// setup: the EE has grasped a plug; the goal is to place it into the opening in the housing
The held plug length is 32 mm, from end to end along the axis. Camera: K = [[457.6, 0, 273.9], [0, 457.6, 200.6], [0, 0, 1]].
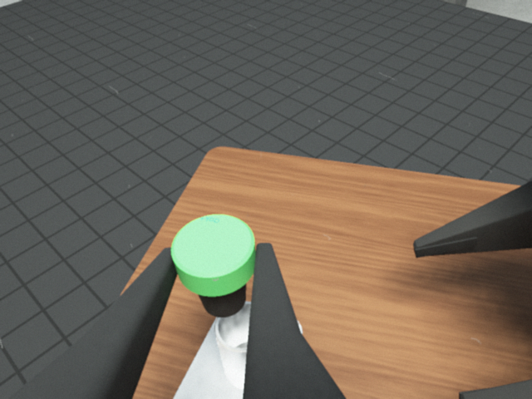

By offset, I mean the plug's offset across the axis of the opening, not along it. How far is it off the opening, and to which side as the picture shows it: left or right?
5.1 mm to the left
